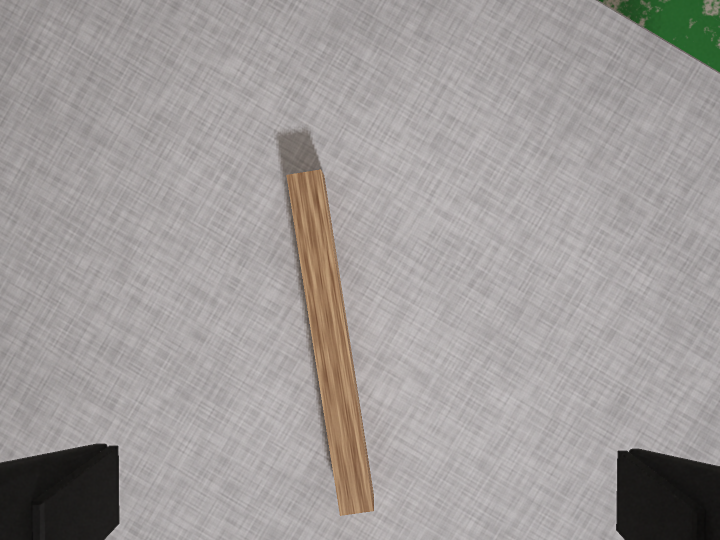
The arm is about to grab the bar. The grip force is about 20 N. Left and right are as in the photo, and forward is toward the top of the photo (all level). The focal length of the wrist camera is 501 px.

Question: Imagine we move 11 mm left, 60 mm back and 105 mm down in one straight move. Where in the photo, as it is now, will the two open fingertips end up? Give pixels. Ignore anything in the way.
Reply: (216, 512) and (468, 515)

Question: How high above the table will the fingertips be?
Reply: 38 mm

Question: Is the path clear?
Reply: Yes

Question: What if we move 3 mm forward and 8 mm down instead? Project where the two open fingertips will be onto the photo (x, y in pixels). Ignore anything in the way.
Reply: (137, 456) and (598, 461)

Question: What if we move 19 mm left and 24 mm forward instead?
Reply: (32, 375) and (528, 378)

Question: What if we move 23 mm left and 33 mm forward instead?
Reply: (17, 338) and (512, 340)

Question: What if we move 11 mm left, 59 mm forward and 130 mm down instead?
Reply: (231, 238) and (460, 239)

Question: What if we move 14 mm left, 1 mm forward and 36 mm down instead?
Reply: (134, 427) and (508, 430)
